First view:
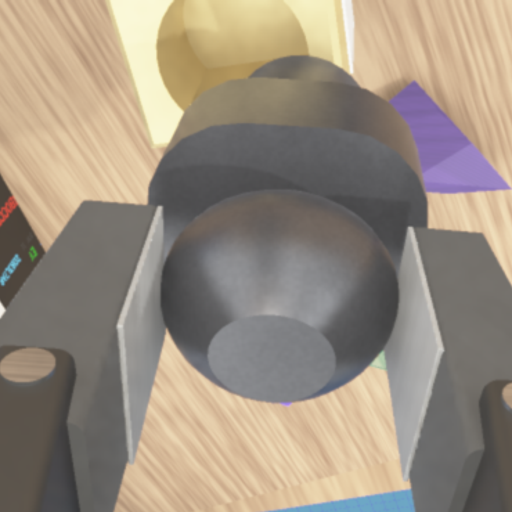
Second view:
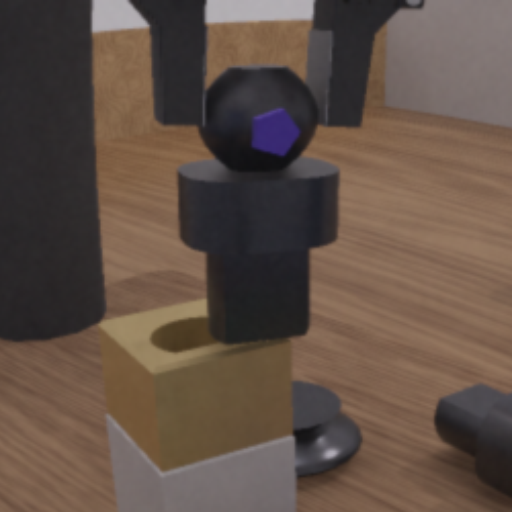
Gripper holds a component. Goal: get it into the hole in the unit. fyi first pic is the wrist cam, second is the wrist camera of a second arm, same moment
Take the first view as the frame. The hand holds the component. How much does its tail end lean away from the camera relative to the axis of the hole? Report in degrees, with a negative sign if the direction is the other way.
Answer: -1
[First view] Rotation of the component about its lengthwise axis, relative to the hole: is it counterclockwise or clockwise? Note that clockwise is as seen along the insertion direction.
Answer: clockwise
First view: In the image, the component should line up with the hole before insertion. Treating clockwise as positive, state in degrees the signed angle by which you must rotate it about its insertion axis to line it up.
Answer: -12°
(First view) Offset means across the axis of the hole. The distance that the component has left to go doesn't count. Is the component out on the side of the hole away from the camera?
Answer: Yes
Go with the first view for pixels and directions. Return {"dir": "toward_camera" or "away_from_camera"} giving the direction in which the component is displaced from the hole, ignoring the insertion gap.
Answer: {"dir": "away_from_camera"}
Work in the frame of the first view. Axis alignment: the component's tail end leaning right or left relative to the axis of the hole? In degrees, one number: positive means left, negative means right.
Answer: -1
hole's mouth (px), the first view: (232, 60)
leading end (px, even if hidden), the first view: (301, 126)
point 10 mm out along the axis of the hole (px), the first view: (225, 77)
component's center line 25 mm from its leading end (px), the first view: (294, 179)
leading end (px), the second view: (258, 331)
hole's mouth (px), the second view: (201, 334)
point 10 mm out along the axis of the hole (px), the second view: (199, 302)
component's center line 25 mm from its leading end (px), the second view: (258, 247)
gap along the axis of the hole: 3.1 mm
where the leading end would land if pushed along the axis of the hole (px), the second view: (259, 341)
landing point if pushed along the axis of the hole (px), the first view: (302, 120)
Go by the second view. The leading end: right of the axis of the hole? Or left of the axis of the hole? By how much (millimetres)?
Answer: 16.8 mm right
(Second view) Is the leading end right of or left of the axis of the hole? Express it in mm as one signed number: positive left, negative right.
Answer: -16.8
